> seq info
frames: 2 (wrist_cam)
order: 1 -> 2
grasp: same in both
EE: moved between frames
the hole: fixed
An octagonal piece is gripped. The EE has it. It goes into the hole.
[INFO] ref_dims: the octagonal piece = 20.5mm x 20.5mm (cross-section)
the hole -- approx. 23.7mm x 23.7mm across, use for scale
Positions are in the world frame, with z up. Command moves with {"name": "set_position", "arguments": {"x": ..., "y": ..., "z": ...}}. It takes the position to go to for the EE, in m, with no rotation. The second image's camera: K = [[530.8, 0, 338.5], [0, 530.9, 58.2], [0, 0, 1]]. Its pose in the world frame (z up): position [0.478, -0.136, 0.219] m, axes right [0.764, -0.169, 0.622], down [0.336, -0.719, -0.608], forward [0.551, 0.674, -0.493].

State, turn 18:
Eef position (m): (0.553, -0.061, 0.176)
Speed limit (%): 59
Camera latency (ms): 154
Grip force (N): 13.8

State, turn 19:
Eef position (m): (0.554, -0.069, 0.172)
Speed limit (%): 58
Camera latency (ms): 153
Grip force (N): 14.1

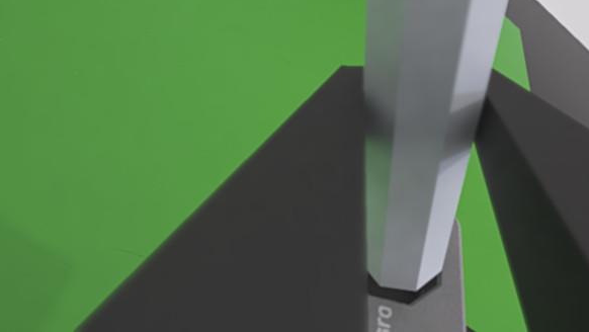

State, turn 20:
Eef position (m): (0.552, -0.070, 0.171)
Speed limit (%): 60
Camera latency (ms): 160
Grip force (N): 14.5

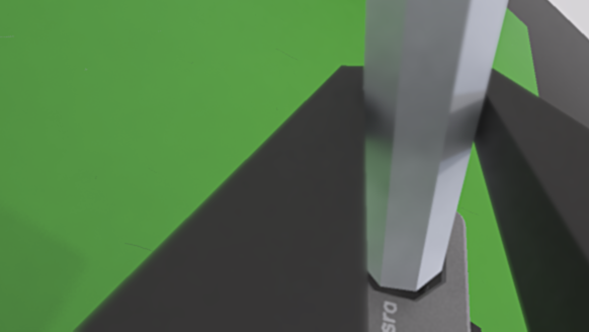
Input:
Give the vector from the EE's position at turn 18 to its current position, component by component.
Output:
(-0.001, -0.009, -0.005)
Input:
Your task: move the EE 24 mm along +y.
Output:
{"name": "set_position", "arguments": {"x": 0.552, "y": -0.046, "z": 0.171}}
